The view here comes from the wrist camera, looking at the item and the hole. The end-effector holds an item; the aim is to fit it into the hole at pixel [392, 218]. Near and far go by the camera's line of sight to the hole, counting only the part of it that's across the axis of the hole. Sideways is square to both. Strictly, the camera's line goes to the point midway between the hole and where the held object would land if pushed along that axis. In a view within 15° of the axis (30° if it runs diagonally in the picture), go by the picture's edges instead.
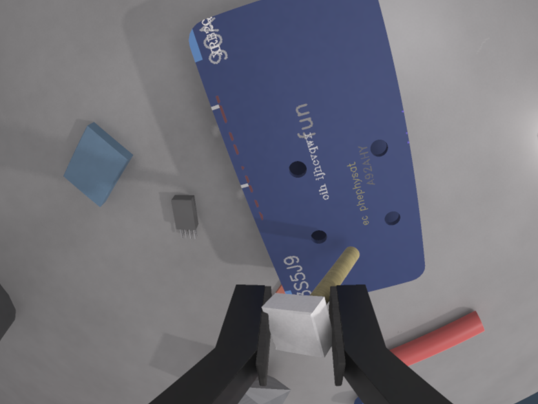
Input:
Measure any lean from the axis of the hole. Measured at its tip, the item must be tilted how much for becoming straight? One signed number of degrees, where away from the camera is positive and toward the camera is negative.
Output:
-16°
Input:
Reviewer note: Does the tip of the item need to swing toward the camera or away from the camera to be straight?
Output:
The tip needs to swing 16° toward the camera.
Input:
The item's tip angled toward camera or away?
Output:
away
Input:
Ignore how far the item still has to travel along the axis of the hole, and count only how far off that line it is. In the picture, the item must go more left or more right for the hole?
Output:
More right
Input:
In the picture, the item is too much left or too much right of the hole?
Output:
Too much left
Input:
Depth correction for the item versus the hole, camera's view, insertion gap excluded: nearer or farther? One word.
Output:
nearer
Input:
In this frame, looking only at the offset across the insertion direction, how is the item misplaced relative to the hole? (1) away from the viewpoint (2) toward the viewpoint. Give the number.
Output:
1
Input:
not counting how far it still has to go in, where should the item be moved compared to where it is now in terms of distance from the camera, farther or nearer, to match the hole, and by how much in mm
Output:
nearer, 3 mm
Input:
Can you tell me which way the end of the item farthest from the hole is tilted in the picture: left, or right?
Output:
Left
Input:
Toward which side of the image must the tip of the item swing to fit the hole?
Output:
Left
